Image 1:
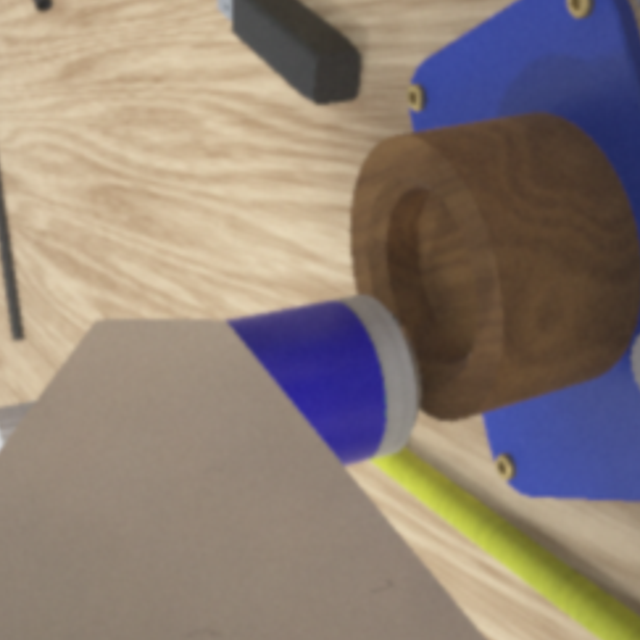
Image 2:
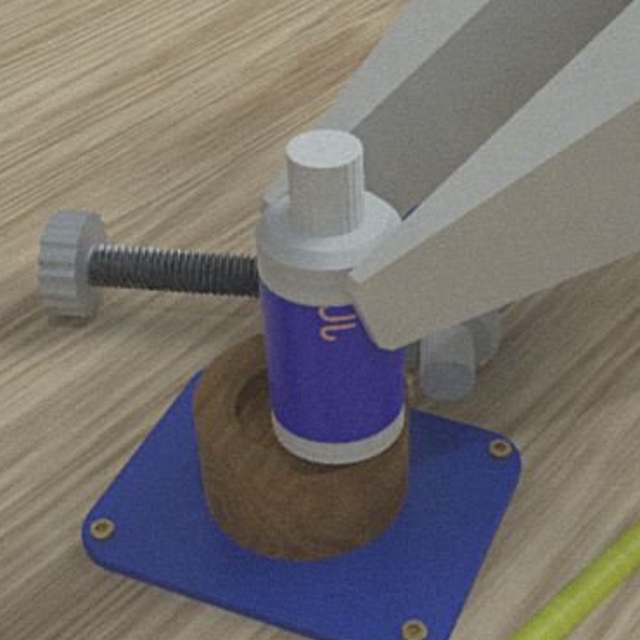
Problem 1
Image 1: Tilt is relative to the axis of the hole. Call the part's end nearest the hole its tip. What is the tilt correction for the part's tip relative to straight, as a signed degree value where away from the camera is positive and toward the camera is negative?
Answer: -2°

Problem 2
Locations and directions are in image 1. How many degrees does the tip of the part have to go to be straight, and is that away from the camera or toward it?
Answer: 2°, toward the camera

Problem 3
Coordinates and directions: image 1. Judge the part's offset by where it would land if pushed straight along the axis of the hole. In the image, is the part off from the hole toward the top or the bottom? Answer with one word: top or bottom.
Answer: bottom

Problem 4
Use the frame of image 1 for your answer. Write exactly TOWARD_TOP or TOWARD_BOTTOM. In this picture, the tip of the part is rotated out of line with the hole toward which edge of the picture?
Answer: TOWARD_BOTTOM

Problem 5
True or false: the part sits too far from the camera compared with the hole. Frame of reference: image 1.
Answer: True

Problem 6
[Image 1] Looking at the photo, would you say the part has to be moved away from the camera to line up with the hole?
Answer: No
